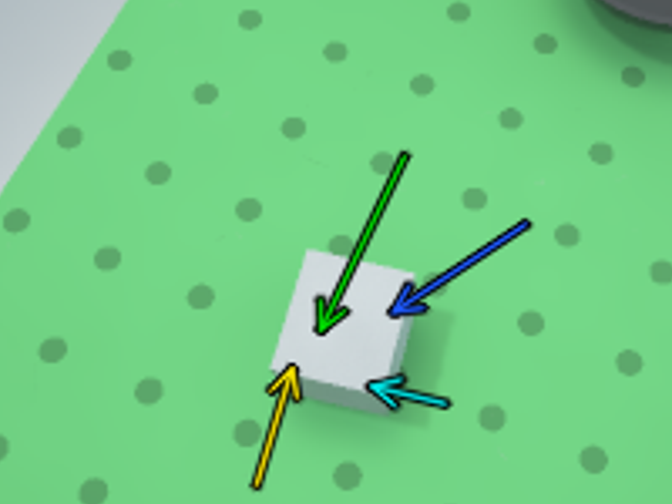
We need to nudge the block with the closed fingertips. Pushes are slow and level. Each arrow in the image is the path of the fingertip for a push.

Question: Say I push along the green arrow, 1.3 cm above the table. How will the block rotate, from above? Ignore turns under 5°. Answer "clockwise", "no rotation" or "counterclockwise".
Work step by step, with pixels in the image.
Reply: The push goes from (405, 155) to (321, 329).
In the image, it goes mostly down.
The center of mass is at (348, 334).
The push's line passes left of the center of mass.
Pushing down, left of the center of mass, turns it counterclockwise.
Answer: counterclockwise
